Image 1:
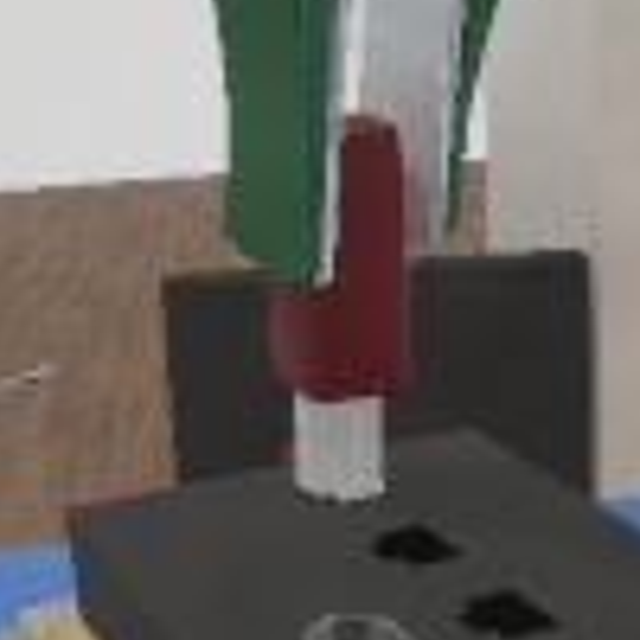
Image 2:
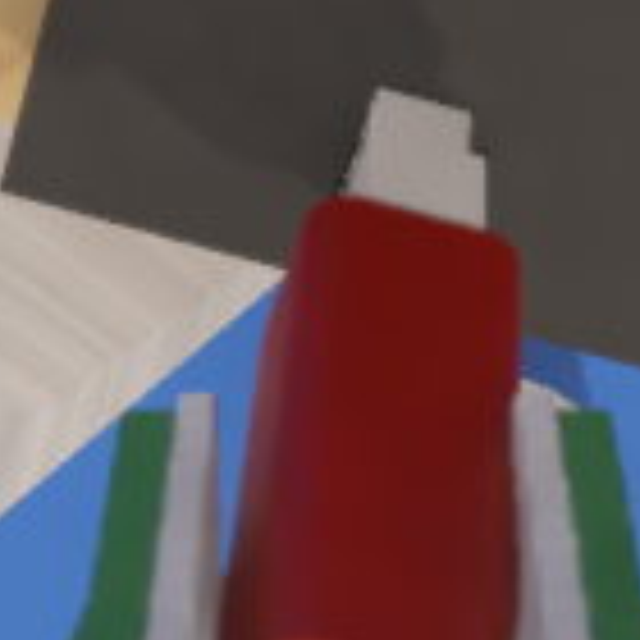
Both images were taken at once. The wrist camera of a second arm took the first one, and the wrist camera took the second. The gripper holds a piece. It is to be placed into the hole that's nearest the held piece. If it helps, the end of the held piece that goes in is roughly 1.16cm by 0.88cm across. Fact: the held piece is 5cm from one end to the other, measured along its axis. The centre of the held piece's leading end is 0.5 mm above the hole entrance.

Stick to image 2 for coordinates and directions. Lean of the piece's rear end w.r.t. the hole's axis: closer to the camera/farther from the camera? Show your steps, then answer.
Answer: Tip at [399, 161]
30 mm back along its center line: [375, 469]
If it were straight, that would be at [371, 486]
The difference has a component of 17.3 px closer to the camera
At about 11.35 px/mm, that's 17.3 / 11.35 = 1.5 mm
Its rear end leans asin(1.5 / 30) = 3° that way, so its tip points farther from the camera
Answer: closer

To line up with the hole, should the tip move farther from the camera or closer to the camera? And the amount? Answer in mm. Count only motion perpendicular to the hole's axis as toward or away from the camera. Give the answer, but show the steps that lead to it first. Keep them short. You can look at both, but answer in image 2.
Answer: Image 2: tip at [399, 161], hole at [400, 159]
Image 1: tip at [342, 485], hole at [342, 488]
Let g be the gap along the axis, d the offset away from image 2's camera, and s the offset to the right in image 2
s ≈ 0.0 mm
In image 2 it looks 0.2 mm out along the axis: 0.64 g + 0.77 d = 0.2
In image 1 it looks 0.4 mm out along the axis: 0.94 g + 0.28 d - 0.2 s = 0.4
Solving: g = 0.5 mm, d = -0.1 mm
Answer: farther, 0.1 mm
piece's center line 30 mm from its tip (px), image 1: [337, 271]
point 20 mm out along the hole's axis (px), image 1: [334, 346]
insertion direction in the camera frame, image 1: [-0.01, 0.93, 0.36]
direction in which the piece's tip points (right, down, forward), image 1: [-0.05, 0.92, 0.40]
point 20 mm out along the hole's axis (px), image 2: [382, 361]
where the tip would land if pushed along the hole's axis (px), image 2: [400, 157]
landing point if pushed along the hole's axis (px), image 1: [342, 488]

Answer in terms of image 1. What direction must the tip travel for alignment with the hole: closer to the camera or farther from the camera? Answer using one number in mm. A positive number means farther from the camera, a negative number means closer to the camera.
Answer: 0.1
